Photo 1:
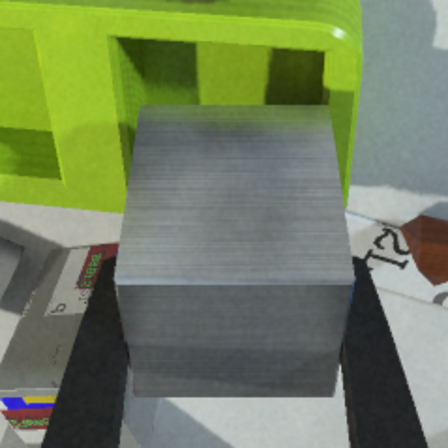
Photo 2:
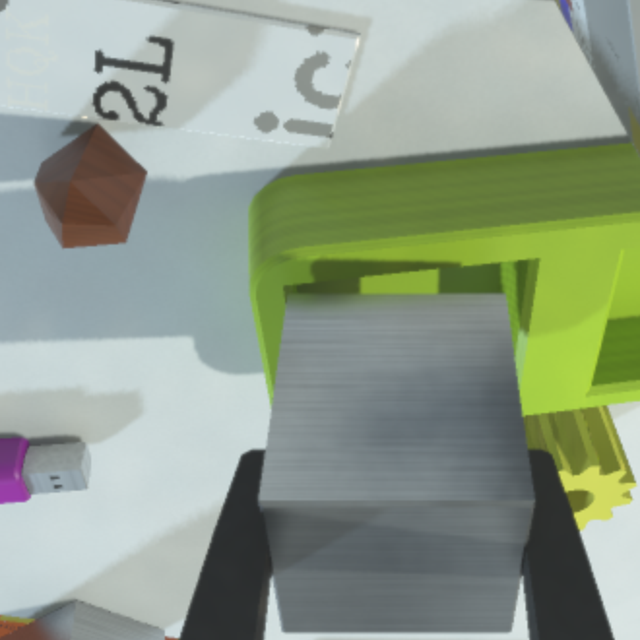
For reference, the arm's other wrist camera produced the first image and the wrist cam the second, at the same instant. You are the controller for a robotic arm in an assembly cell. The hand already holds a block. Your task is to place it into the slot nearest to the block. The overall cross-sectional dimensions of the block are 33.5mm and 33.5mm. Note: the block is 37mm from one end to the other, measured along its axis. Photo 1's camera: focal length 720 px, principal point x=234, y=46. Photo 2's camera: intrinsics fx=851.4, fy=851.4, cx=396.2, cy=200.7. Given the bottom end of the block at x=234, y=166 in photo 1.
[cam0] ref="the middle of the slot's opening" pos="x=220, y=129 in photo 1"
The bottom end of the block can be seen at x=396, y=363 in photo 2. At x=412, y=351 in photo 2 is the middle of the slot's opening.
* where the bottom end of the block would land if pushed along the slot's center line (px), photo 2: x=392, y=338
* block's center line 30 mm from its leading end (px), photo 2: x=396, y=529
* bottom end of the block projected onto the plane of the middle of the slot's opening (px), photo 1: x=238, y=148
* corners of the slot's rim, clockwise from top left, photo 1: x=114, y=40, x=325, y=55, x=313, y=208, x=132, y=191
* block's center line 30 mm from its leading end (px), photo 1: x=234, y=307
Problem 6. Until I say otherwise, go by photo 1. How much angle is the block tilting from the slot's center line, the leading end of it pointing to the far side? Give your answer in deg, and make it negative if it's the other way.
-3
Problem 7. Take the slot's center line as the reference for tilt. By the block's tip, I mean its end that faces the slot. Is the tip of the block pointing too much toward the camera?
Yes
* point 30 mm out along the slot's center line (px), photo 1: x=191, y=250
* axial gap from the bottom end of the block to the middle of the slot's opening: 0.005 m
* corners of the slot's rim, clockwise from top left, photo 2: x=292, y=290, x=531, y=264, x=511, y=401, x=310, y=426
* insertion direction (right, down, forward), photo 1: [0.14, -0.56, 0.82]
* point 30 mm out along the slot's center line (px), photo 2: x=443, y=512
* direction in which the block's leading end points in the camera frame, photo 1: [0.00, -0.62, 0.78]
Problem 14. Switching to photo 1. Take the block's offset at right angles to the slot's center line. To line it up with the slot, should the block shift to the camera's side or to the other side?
the camera's side
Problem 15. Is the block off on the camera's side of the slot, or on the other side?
the other side
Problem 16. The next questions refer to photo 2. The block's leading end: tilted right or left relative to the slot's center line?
right
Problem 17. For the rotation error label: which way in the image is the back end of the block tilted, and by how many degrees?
Left, 7°
